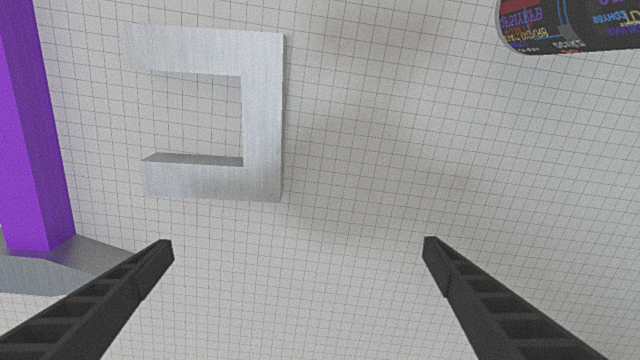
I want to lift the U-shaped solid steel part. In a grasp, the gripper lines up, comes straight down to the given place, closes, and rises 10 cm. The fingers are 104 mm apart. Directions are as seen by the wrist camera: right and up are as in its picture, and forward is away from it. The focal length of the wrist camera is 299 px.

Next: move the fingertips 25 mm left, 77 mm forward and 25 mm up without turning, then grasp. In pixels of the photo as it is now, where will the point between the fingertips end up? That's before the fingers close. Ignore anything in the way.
[269, 184]

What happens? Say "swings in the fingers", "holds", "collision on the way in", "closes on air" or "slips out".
collision on the way in
